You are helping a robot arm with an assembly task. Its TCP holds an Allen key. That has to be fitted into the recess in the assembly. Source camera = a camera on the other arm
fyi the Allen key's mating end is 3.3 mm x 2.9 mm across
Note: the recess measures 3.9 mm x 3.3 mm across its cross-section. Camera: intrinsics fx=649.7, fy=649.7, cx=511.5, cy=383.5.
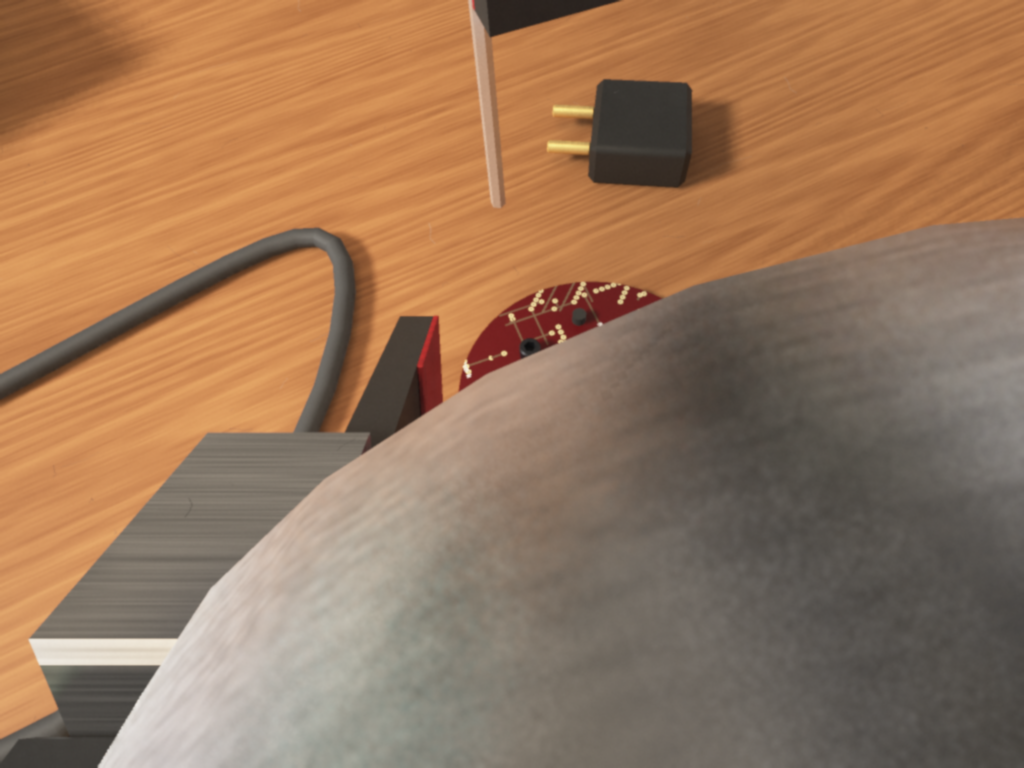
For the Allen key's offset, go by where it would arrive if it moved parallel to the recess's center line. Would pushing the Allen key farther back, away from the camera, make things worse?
No

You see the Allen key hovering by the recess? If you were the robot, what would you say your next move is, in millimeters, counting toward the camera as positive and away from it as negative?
-1 mm

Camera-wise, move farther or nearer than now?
Farther

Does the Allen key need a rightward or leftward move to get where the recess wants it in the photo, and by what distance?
Rightward, 5 mm

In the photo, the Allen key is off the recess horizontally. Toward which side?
The left side
